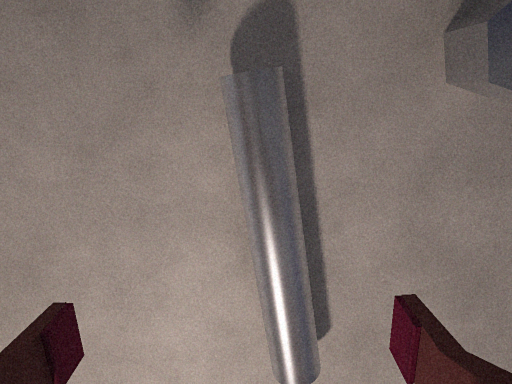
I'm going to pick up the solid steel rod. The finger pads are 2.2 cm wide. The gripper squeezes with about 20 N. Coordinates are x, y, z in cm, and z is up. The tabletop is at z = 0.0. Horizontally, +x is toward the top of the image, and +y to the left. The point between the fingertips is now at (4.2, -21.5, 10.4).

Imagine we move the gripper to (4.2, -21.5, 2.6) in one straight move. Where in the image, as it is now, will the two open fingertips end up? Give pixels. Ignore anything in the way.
(148, 235) and (339, 230)

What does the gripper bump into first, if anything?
Nothing

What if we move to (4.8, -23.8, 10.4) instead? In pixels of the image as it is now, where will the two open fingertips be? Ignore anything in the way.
(143, 314) and (461, 307)

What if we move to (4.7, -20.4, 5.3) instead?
(106, 249) and (329, 243)

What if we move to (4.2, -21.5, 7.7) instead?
(110, 286) and (367, 280)
